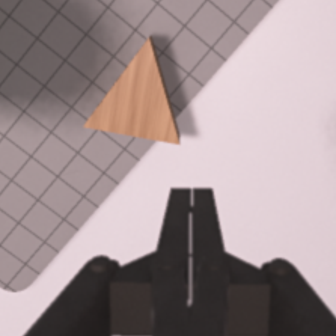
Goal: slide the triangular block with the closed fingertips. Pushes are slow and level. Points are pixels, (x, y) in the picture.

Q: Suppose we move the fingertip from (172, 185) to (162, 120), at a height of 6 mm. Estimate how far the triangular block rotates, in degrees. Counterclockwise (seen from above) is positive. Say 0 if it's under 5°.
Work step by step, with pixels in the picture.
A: In the picture, it goes mostly up.
The center of mass is at (138, 100).
The push's line passes right of the center of mass.
Pushing up, right of the center of mass, turns it counterclockwise.
Answer: 19
